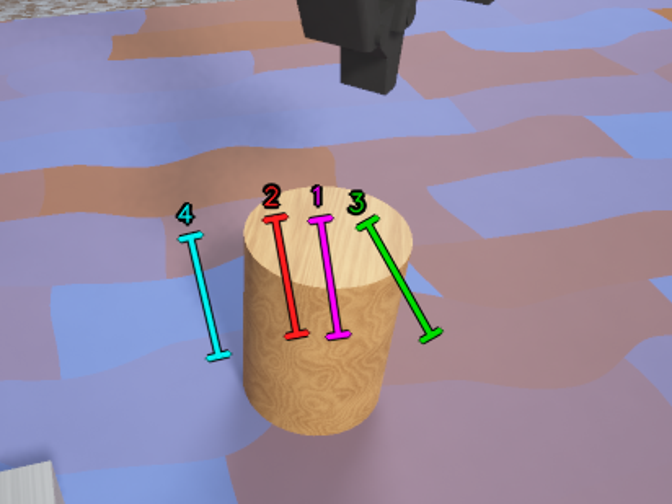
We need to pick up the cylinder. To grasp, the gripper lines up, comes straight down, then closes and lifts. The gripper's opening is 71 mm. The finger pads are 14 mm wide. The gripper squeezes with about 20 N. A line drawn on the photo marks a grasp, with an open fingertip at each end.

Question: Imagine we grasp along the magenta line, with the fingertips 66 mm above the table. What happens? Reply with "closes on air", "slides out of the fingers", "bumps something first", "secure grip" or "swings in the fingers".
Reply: secure grip
